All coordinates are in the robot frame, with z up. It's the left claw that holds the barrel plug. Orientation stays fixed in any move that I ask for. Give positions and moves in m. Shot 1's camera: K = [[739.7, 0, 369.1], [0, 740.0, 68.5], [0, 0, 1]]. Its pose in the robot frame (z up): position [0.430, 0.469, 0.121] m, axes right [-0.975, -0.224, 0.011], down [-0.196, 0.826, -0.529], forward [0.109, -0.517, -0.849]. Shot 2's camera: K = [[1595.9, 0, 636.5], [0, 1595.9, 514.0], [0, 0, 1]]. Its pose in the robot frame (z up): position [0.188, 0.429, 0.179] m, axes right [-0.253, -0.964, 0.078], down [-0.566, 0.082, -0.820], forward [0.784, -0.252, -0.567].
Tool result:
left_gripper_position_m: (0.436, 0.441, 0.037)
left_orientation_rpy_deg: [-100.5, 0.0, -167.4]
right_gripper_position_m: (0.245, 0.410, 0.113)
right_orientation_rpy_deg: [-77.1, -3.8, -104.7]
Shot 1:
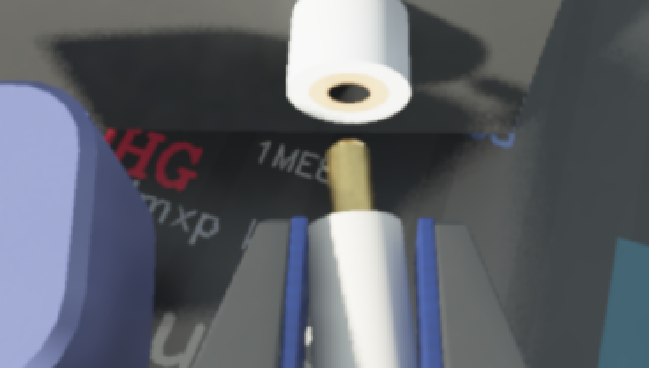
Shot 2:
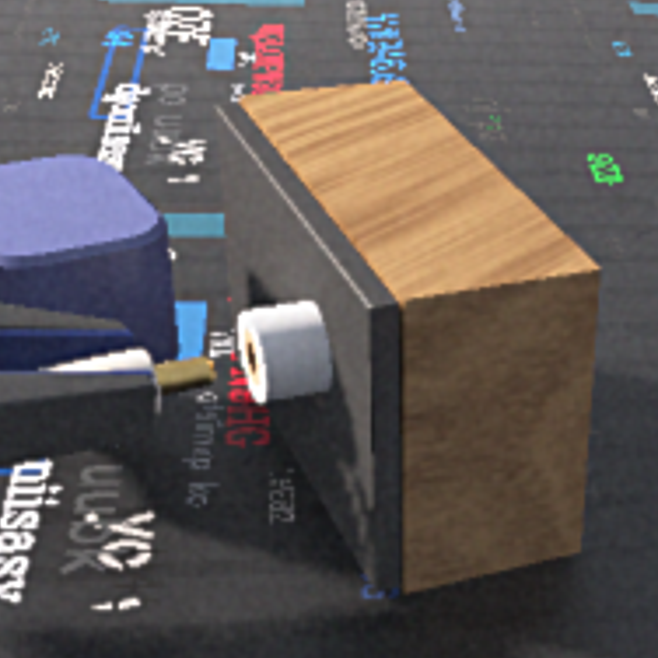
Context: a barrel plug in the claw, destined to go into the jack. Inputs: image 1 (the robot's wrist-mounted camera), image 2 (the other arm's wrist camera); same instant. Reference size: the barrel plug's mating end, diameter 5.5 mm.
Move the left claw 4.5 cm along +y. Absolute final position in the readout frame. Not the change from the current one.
(0.436, 0.486, 0.037)
